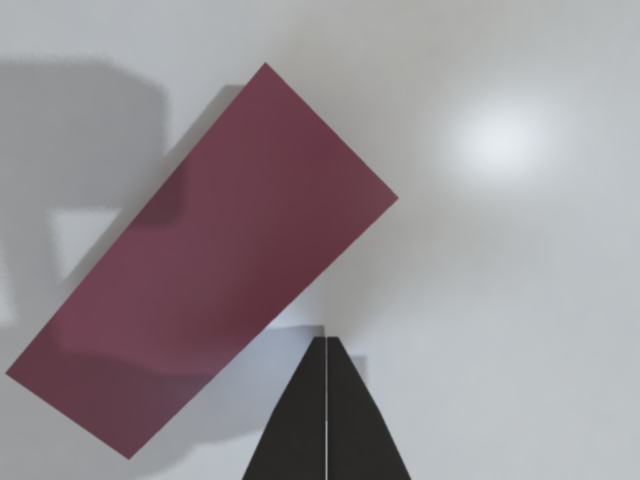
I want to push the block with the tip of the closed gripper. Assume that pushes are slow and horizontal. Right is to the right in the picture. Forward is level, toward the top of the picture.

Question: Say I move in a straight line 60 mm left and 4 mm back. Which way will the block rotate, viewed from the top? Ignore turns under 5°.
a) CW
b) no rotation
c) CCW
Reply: a

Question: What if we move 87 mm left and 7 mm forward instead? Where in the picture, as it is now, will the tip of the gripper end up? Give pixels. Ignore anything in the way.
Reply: (62, 335)
